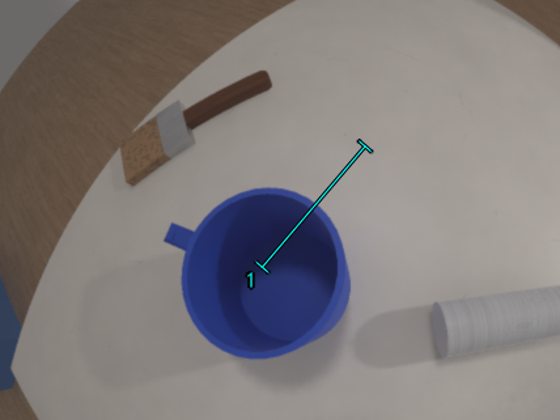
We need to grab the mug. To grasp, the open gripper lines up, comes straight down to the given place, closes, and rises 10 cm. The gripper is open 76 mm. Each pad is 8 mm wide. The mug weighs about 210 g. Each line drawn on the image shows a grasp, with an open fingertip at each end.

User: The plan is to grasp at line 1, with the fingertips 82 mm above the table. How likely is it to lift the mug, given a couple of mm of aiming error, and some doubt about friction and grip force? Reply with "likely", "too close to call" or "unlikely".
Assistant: unlikely
